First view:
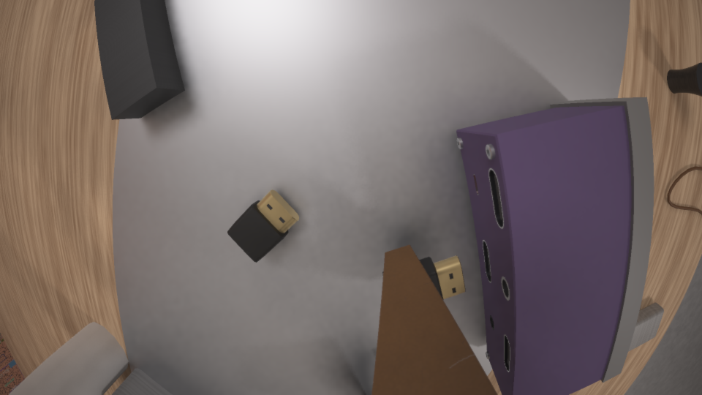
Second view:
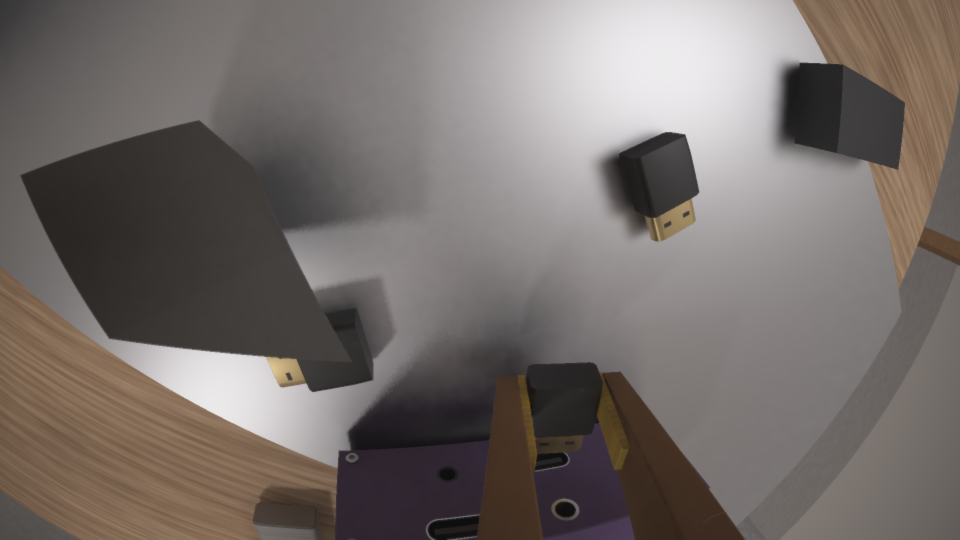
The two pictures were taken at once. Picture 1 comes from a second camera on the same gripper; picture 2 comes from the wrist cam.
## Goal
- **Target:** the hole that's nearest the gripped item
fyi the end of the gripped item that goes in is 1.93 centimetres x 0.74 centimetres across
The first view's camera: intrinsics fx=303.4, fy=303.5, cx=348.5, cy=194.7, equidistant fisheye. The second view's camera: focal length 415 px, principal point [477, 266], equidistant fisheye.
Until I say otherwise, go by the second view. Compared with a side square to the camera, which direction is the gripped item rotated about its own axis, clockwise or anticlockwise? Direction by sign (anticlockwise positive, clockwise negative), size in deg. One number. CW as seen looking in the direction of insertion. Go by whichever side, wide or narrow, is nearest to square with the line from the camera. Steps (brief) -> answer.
Across its tip, its midline runs from [526, 446] to [580, 443]
Square to the camera, that would run from [526, 441] to [581, 449]
So it's rolled about 15° anticlockwise
Answer: 15
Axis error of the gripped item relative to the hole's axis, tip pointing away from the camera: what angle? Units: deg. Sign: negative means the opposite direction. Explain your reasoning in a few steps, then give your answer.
If it were straight, the gripped item would be seen about 46° from end-on
It's seen about 42° from end-on
Its rear end leans 46 - 42 = 4° nearer to the camera, so its tip points further from the camera
Answer: 4
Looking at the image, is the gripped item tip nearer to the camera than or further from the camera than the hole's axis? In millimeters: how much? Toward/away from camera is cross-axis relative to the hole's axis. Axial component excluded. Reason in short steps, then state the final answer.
The second view: tip at [553, 445], hole at [542, 461]
The first view: tip at [461, 274], hole at [487, 261]
Let g be the gap along the axis, d the offset away from the second view's camera, and s the offset to the right in the second view
s ≈ 2.5 mm
In the second view it looks 6.1 mm out along the axis: 0.69 g + 0.73 d - 0.01 s = 6.1
In the first view it looks 12.0 mm out along the axis: 0.97 g + 0.12 d - 0.19 s = 12.0
Solving: g = 13.4 mm, d = -4.3 mm
Answer: nearer, 4.3 mm
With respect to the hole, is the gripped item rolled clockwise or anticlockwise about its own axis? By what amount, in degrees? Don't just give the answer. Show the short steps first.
Across its tip, its midline runs from [526, 446] to [580, 443]
Matched to the hole, that would run from [527, 450] to [579, 439]
So it's rolled about 12° clockwise
Answer: clockwise, 12°
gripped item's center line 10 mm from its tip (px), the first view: [439, 281]
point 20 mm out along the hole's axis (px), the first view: [444, 273]
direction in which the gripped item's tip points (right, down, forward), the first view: [0.94, -0.31, -0.14]
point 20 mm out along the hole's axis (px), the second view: [551, 422]
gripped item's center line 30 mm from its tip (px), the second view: [564, 379]
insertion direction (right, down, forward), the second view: [-0.05, 0.93, 0.36]
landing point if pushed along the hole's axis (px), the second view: [547, 470]
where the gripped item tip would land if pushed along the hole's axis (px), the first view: [490, 266]
